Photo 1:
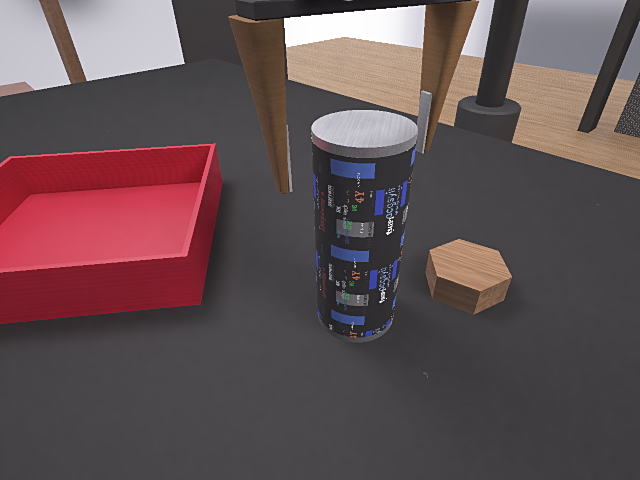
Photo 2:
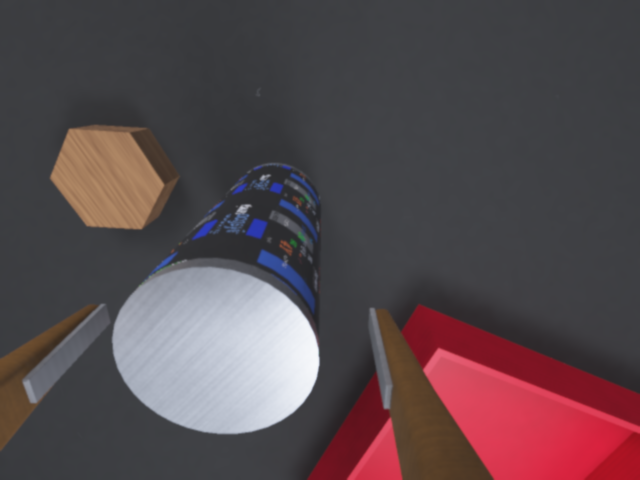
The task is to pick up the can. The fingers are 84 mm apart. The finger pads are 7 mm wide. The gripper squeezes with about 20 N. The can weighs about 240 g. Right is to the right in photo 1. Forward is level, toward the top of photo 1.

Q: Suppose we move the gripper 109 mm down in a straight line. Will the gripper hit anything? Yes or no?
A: Yes
